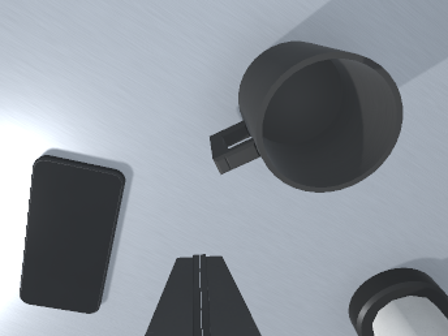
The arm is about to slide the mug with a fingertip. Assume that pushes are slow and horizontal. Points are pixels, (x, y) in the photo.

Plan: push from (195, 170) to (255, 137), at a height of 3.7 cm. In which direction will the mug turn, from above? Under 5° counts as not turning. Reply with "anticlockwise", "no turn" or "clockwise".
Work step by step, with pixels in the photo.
In the photo, it goes mostly right.
The center of mass is at (296, 110).
The push's line passes through the center of mass.
Pushing right, through the center of mass, slides it with almost no turn.
Answer: no turn
